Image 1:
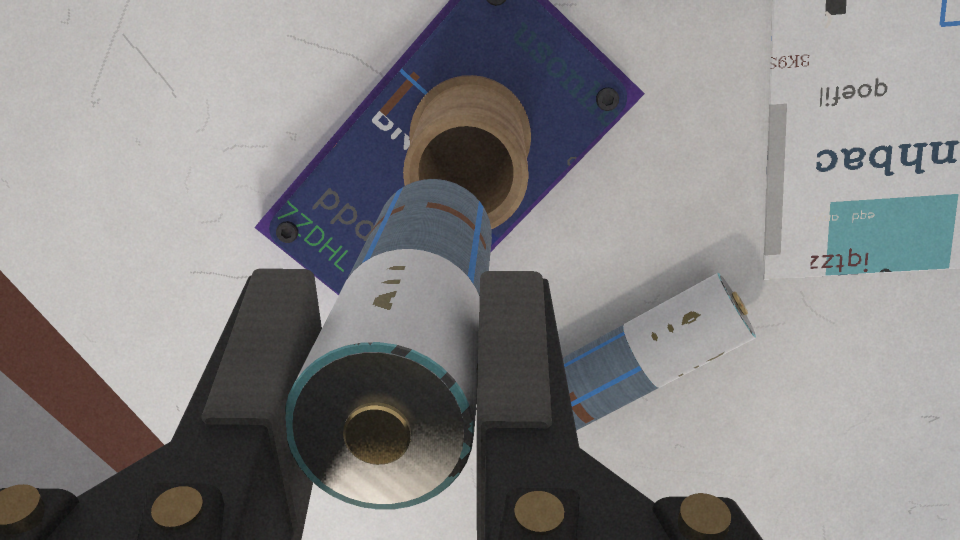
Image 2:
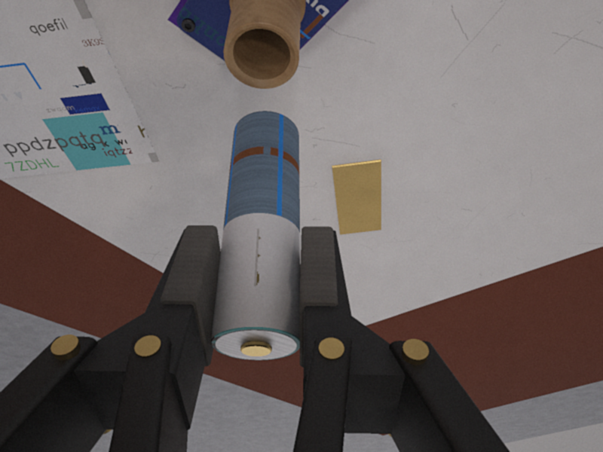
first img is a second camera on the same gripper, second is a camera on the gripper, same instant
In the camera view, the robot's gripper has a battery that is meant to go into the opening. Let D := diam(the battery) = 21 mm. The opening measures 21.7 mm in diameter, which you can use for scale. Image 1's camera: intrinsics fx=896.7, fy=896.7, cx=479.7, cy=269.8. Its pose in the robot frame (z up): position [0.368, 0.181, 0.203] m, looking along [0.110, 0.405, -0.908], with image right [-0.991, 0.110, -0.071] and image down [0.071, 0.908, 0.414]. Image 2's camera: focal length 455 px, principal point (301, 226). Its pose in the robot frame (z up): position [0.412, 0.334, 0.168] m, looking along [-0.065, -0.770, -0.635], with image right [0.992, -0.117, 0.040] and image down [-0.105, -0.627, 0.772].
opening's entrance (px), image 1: (465, 175)
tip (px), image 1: (434, 234)
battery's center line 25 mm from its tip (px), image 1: (420, 283)
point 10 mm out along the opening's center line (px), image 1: (464, 187)
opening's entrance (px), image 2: (261, 58)
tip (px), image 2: (266, 135)
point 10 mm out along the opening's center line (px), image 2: (259, 74)
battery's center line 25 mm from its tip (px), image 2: (263, 195)
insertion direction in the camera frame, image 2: [0.02, -0.81, 0.59]
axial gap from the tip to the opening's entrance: 41.7 mm
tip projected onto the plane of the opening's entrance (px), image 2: (273, 58)
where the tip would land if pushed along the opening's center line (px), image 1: (446, 175)

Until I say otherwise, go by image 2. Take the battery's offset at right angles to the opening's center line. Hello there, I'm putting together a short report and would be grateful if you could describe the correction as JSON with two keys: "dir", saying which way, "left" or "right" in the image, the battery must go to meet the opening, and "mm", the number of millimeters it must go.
{"dir": "left", "mm": 4.4}

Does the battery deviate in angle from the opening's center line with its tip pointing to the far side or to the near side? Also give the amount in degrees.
0.5° to the near side

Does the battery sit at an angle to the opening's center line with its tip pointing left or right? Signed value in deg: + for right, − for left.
-1.5
